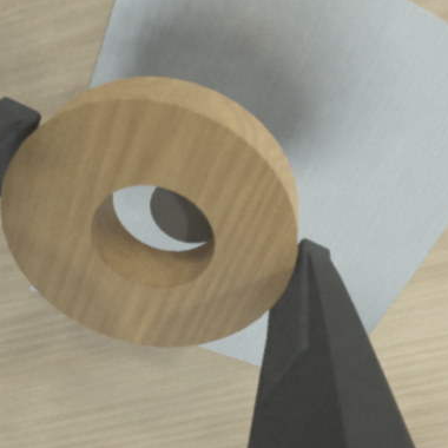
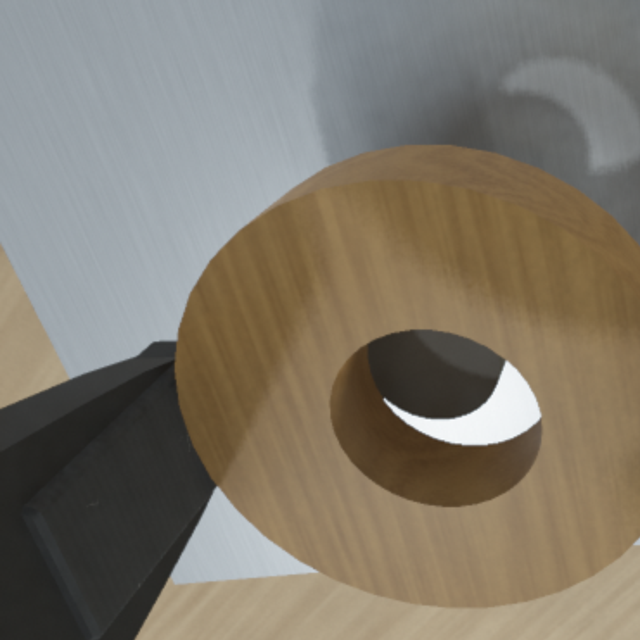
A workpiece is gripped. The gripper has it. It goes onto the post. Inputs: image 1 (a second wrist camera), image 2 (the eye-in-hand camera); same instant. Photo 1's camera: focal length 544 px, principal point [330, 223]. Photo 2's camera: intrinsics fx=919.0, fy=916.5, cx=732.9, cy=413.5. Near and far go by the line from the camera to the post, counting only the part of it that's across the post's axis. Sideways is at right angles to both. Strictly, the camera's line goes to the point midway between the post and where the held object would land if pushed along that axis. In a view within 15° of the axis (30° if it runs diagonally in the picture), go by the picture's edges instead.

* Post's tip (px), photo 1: [190, 210]
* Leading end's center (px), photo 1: [169, 205]
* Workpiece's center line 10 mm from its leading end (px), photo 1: [157, 230]
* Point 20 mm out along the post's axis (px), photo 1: [169, 265]
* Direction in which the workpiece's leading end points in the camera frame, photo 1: [-0.04, -0.51, 0.86]
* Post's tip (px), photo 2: [431, 362]
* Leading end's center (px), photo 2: [463, 366]
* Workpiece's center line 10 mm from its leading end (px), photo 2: [444, 408]
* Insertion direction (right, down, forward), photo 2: [-0.04, -0.51, 0.86]
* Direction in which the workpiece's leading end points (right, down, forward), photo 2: [-0.04, -0.51, 0.86]
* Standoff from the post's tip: 2 mm
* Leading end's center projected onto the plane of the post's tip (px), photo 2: [466, 360]
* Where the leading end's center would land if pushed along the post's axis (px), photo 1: [170, 201]
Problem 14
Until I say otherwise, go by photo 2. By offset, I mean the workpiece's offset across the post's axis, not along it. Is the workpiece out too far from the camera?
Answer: No
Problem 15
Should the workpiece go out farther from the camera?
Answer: Yes
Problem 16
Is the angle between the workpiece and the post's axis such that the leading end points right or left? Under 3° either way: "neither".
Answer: neither
